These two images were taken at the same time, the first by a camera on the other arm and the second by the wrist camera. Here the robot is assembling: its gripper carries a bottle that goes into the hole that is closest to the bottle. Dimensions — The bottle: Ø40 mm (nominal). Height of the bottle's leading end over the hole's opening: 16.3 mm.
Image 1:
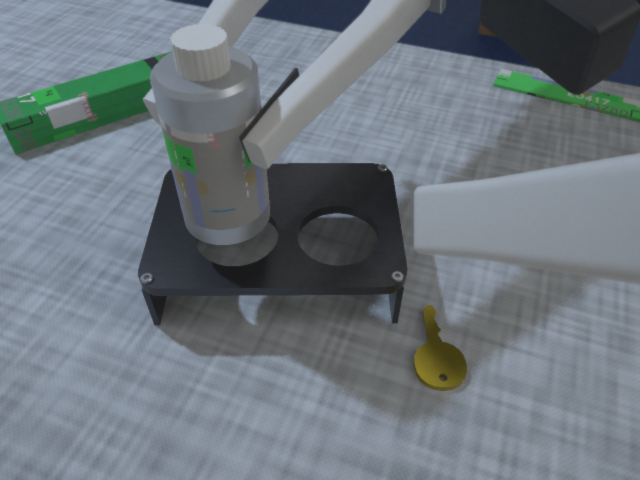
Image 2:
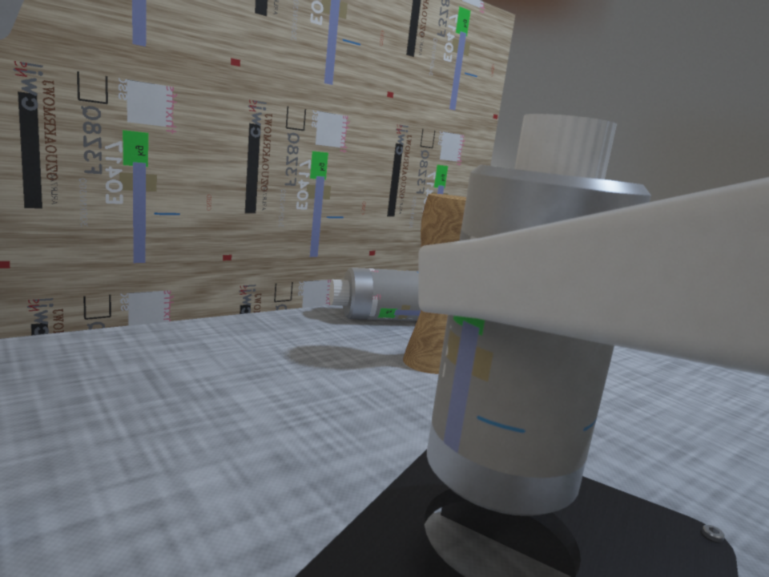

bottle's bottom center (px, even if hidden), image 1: (228, 216)
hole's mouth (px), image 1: (237, 234)
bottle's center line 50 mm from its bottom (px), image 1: (213, 129)
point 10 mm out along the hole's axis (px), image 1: (235, 220)
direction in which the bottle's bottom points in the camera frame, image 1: [-0.01, 0.69, 0.72]
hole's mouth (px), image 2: (500, 532)
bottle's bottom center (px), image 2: (499, 470)
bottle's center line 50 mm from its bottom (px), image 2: (535, 291)
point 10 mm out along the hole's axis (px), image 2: (507, 500)
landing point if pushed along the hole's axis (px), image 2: (489, 521)
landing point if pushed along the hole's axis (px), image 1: (231, 240)

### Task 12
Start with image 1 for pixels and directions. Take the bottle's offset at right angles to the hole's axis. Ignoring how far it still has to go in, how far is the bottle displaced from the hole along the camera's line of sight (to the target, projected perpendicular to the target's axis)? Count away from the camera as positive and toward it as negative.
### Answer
-3.3 mm

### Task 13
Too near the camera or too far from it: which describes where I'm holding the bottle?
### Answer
Too near the camera.

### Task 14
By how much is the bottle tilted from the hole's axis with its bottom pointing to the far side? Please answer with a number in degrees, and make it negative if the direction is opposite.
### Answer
0
